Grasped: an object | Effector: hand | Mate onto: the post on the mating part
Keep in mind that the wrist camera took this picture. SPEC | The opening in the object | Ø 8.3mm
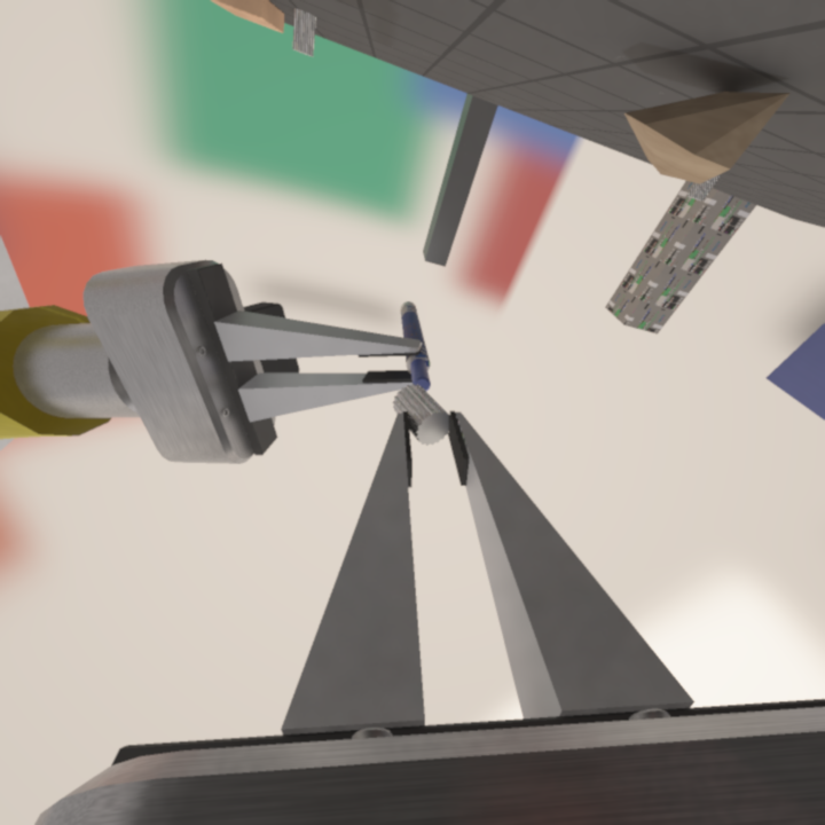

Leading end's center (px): x=409, y=400
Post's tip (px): x=422, y=385
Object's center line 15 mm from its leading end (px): x=425, y=419
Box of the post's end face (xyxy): [415, 379, 428, 391]
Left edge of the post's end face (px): x=415, y=386
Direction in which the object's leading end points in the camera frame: [-0.45, -0.52, 0.73]
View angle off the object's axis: 41.7 deg
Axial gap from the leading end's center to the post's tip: 8.8 mm
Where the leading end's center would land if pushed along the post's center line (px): x=408, y=390
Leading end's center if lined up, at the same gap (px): x=423, y=394
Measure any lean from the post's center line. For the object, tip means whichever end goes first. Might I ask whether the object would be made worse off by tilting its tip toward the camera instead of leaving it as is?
Yes
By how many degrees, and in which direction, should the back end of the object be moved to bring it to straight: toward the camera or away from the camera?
8.8°, toward the camera
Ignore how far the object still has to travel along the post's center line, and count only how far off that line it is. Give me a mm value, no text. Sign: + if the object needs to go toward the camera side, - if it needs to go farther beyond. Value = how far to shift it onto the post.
1.6
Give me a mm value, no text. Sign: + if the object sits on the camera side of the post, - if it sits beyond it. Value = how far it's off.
-1.6
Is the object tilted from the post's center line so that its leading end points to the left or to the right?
Left
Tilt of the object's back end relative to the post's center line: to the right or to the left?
Right
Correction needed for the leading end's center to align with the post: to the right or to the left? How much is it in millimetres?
6.4 mm right
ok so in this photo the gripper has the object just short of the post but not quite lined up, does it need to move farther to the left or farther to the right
farther to the right
